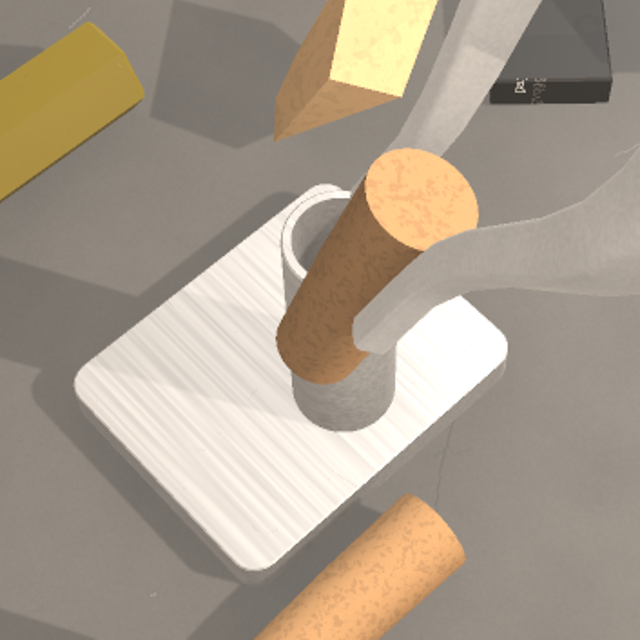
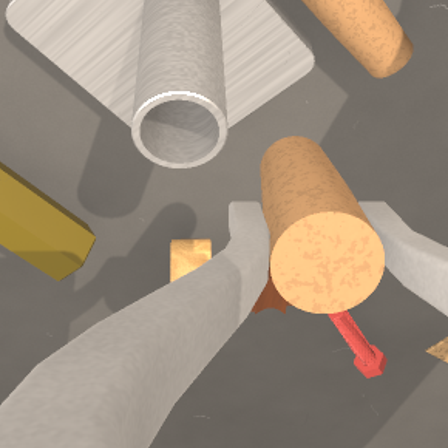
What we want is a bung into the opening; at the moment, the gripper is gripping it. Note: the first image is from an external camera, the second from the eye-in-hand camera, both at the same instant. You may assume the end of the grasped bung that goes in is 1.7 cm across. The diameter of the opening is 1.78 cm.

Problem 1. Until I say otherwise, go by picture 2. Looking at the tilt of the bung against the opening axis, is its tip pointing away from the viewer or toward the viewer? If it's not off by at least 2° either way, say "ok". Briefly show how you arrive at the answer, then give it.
Tip at (293, 168)
30 mm back along its center line: (313, 223)
If it were straight, that would be at (311, 272)
The difference has a component of 40.2 px toward the viewer
At about 3.72 px/mm, that's 40.2 / 3.72 = 10.8 mm
Its rear end leans asin(10.8 / 30) = 21° that way, so its tip points away from the viewer
Answer: away
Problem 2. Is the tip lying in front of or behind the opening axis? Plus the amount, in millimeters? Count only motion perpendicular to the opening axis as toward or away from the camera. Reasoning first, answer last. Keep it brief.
Picture 2: tip at (293, 168), opening at (179, 132)
Picture 1: tip at (317, 345), opening at (340, 239)
Let g be the gap along the axis, d the offset away from picture 2's camera, and s the offset to the right in picture 2
s ≈ 24.5 mm
In picture 2 it looks 7.2 mm out along the axis: 0.61 g + 0.79 d - 0.1 s = 7.2
In picture 1 it looks -4.3 mm across the axis (right is positive): -0.99 d + 0.1 s = -4.3
Solving: g = 7.0 mm, d = 6.8 mm
Answer: behind, 6.8 mm
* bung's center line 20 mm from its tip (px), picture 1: (359, 286)
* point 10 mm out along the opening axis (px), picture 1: (339, 209)
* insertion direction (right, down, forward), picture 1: [0.00, 0.53, 0.85]
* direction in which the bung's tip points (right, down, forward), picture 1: [-0.36, 0.52, 0.77]
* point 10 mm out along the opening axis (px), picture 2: (179, 161)
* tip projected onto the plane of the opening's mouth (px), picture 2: (290, 147)
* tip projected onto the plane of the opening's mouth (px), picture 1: (318, 364)
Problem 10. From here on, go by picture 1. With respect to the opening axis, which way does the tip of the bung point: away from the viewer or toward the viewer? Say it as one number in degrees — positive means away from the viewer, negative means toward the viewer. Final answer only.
-1
